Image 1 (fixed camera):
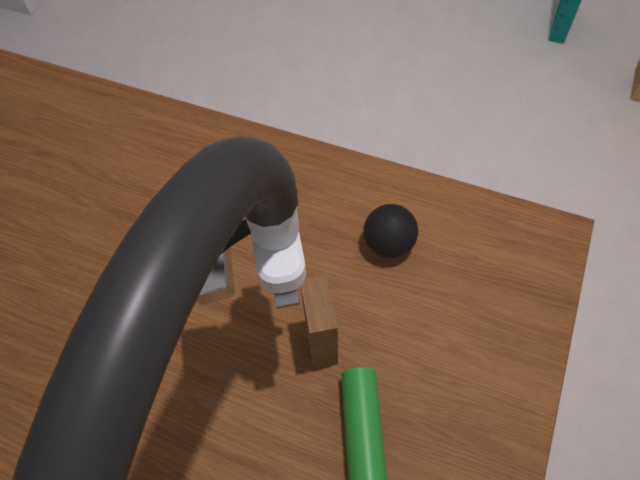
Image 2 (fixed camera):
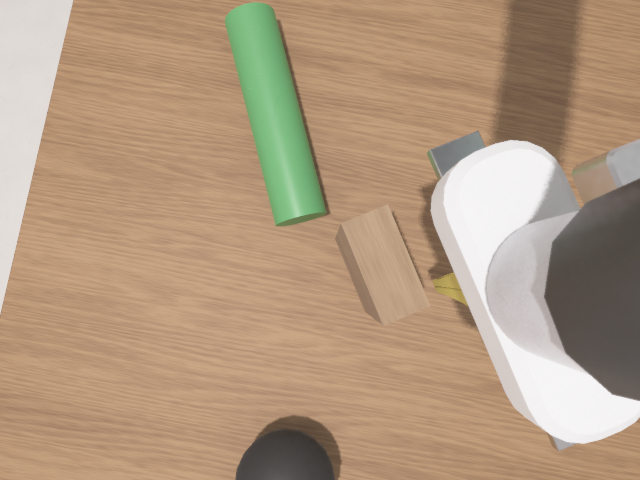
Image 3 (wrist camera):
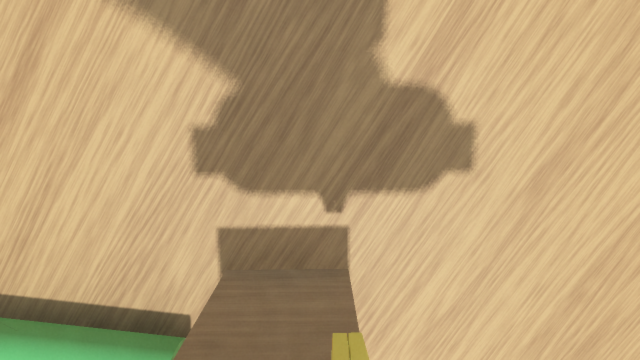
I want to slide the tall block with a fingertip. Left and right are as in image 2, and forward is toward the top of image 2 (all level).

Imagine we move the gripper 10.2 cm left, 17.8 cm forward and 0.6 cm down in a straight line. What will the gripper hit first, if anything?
Nothing
